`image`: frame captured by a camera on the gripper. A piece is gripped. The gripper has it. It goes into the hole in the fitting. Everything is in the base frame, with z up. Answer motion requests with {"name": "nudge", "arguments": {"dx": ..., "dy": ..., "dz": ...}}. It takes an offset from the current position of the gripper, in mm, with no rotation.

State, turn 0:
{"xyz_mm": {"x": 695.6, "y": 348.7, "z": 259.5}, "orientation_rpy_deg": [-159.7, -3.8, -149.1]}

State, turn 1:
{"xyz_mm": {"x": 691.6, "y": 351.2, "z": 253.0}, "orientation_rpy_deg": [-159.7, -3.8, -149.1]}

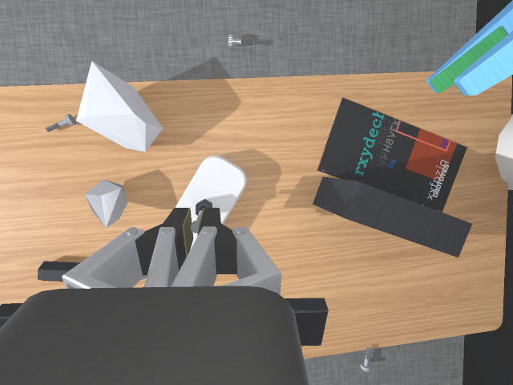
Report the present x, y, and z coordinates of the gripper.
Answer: {"x": 691.6, "y": 351.2, "z": 253.0}

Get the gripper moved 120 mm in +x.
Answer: {"name": "nudge", "arguments": {"dx": 120.0, "dy": 0.0, "dz": 0.0}}

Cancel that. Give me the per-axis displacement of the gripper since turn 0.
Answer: {"x": -4.0, "y": 2.5, "z": -6.5}

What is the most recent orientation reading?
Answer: [-159.7, -3.8, -149.1]
